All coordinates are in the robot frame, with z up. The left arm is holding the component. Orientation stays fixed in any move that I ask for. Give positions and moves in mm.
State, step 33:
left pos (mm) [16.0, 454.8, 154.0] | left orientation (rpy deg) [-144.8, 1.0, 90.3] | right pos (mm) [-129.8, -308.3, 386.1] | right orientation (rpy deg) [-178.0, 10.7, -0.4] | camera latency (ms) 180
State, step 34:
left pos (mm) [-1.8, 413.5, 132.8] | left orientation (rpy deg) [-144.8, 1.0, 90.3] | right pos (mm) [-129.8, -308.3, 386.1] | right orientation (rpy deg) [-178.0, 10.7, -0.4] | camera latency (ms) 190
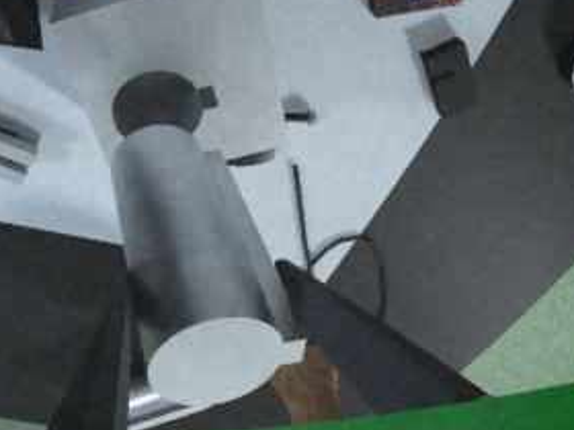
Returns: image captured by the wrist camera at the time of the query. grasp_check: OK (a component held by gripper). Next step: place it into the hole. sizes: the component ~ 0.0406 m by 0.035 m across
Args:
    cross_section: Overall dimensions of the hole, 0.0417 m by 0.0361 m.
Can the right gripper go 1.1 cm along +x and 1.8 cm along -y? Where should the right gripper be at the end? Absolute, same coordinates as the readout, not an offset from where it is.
[-118.8, -326.3, 386.1]
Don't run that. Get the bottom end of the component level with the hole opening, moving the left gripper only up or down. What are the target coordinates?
[-1.8, 413.5, 106.1]
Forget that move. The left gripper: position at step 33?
[16.0, 454.8, 154.0]
